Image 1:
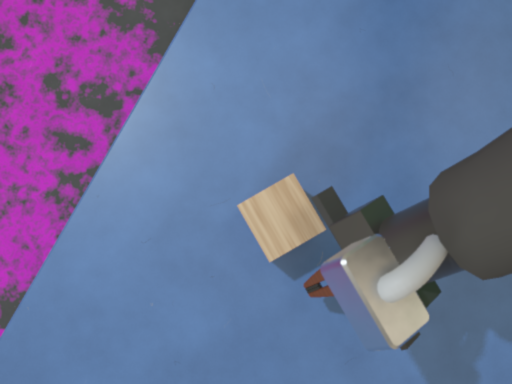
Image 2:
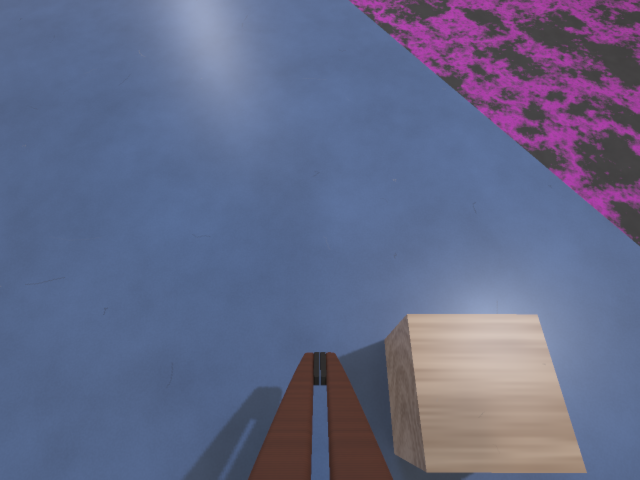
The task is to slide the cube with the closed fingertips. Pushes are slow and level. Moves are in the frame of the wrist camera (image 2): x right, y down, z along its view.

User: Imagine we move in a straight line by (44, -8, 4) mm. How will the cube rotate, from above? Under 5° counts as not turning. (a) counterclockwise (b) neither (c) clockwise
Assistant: c

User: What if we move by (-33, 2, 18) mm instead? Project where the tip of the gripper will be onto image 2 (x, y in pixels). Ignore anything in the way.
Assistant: (242, 346)

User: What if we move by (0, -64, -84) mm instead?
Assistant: (319, 38)

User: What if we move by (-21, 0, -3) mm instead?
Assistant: (261, 359)

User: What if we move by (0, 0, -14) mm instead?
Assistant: (319, 371)

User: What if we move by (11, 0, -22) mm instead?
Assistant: (356, 383)

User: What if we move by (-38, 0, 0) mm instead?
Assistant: (216, 356)
